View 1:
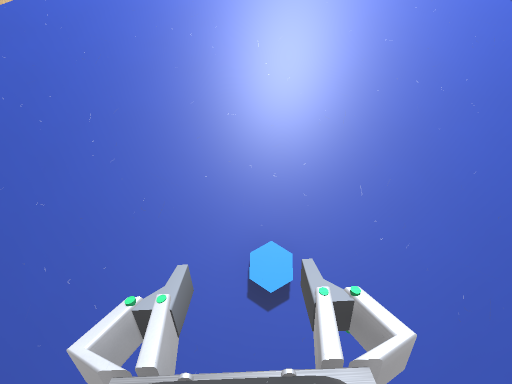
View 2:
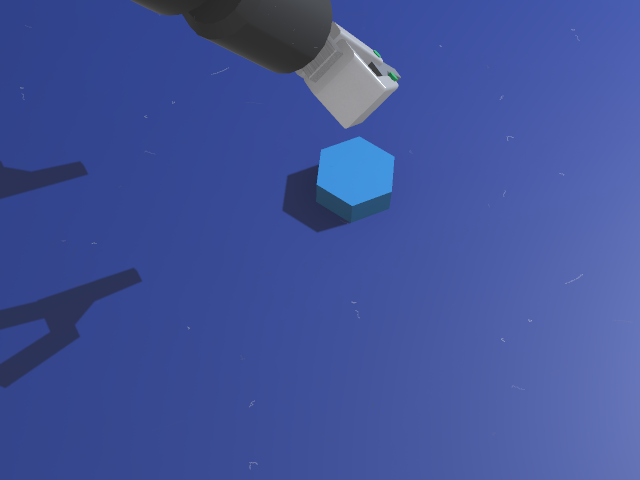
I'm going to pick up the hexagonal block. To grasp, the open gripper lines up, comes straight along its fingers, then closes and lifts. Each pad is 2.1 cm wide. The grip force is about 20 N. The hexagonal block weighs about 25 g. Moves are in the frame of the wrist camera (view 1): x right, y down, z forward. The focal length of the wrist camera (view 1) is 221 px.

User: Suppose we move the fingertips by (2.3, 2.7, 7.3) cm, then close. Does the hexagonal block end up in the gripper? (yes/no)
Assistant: no

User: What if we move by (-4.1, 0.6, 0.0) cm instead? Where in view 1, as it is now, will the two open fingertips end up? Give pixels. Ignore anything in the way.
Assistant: (124, 287) and (233, 282)

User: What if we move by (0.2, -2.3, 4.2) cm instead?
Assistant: (208, 228) and (292, 224)

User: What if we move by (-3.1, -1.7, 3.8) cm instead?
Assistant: (165, 237) and (250, 233)
